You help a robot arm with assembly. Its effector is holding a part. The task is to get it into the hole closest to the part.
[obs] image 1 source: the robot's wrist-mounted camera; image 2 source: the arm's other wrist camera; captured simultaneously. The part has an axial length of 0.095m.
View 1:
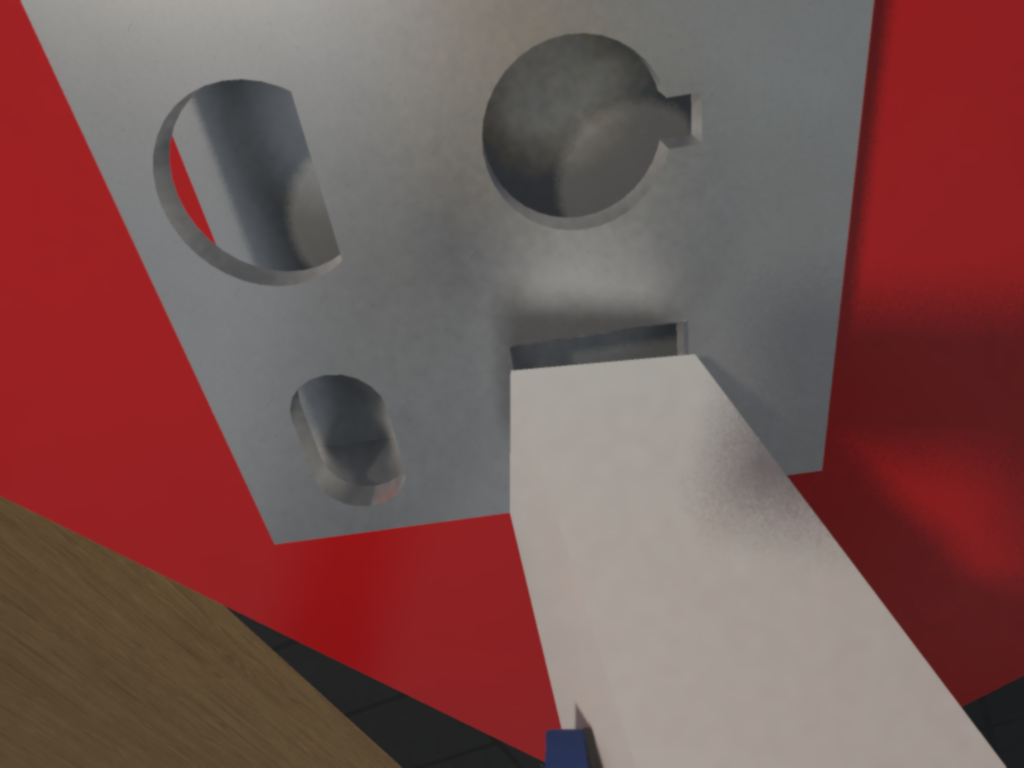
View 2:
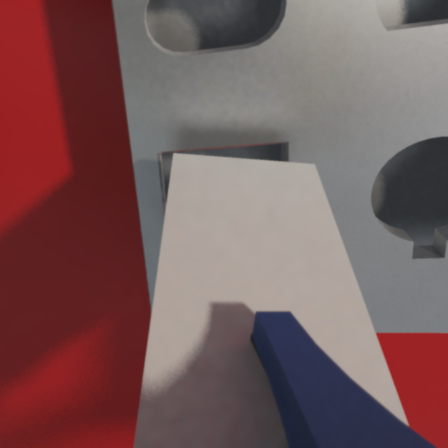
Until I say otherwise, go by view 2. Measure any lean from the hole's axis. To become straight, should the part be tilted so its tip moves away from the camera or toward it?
It should be tilted so its tip moves away from the camera.

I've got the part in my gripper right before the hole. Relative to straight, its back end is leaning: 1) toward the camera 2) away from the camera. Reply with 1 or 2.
2

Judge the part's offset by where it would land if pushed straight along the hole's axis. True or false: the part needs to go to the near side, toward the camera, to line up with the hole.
False

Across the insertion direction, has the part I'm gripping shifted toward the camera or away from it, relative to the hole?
It has shifted toward the camera.

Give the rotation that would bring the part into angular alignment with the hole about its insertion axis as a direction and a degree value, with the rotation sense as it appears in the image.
anticlockwise 8.9 deg

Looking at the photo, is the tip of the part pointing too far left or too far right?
It's pointing too far right.
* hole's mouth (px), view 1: (603, 408)
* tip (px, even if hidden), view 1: (596, 433)
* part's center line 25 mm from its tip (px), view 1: (632, 515)
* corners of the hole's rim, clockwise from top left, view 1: (509, 349), (684, 323), (687, 461), (533, 482)
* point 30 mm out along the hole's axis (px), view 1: (625, 493)
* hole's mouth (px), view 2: (224, 203)
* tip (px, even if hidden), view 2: (233, 211)
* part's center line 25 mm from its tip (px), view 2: (236, 265)
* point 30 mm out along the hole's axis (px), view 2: (232, 251)
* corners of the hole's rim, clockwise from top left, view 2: (159, 154), (285, 143), (286, 252), (170, 256)
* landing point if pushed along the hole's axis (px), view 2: (229, 194)
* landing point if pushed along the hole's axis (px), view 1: (589, 403)

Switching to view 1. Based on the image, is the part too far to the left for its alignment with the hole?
Yes

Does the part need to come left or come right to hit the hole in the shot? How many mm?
Right, 3 mm
